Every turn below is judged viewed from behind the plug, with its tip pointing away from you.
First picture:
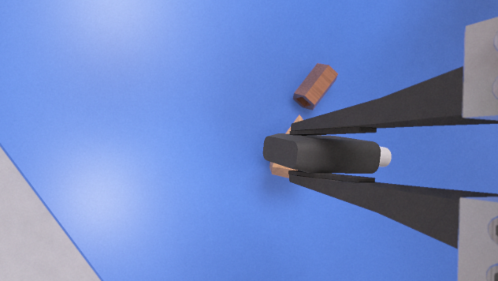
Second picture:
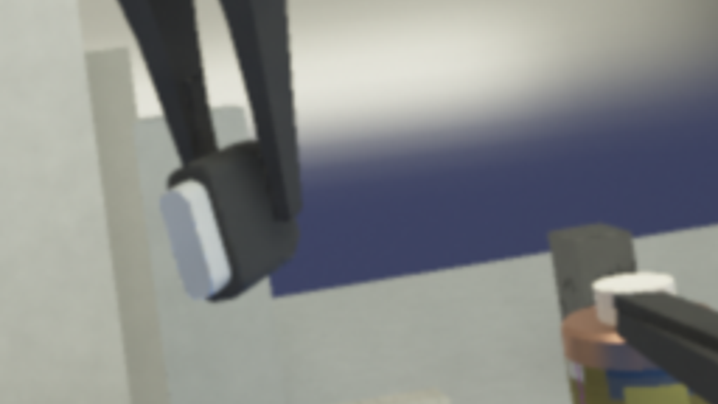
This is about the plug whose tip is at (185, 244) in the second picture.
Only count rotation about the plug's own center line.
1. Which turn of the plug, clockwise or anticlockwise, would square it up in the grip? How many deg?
anticlockwise, 7°

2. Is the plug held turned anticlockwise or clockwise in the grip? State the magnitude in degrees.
clockwise, 7°
